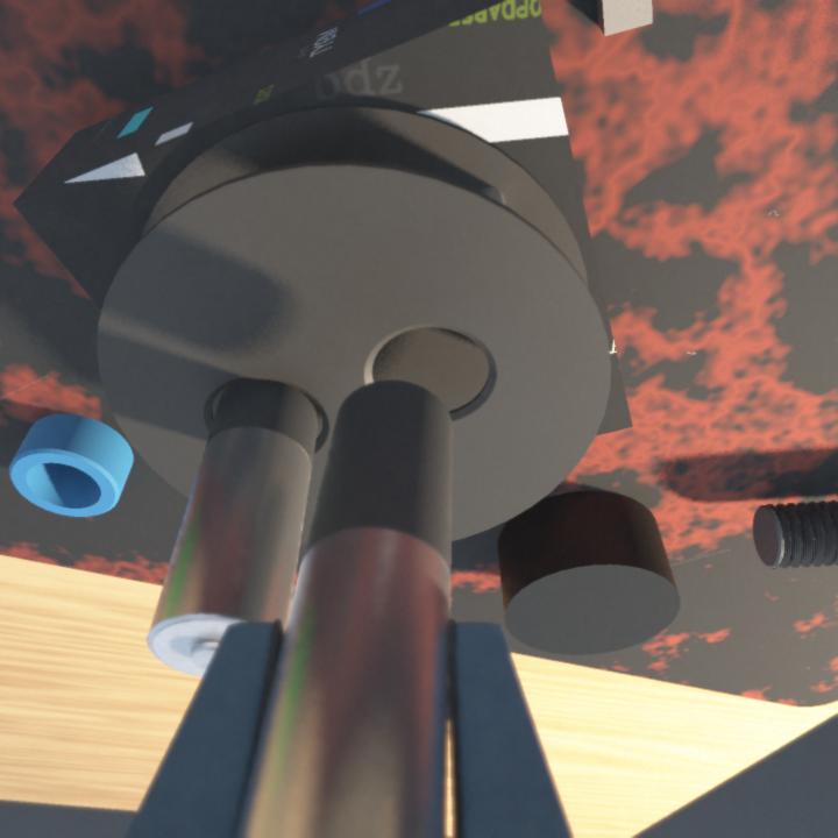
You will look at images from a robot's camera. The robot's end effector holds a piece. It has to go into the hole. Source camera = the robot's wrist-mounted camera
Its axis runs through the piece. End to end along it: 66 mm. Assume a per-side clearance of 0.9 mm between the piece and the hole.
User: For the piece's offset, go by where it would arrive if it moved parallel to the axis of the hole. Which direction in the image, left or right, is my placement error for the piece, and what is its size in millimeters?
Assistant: Left, 5.8 mm
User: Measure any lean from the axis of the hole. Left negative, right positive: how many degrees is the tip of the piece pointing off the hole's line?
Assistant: 3°
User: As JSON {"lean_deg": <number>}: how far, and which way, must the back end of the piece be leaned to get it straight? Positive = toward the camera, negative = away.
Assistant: {"lean_deg": -8}
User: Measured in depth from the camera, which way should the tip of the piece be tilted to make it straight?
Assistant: Toward the camera
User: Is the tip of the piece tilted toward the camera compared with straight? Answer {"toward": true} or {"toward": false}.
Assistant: {"toward": false}
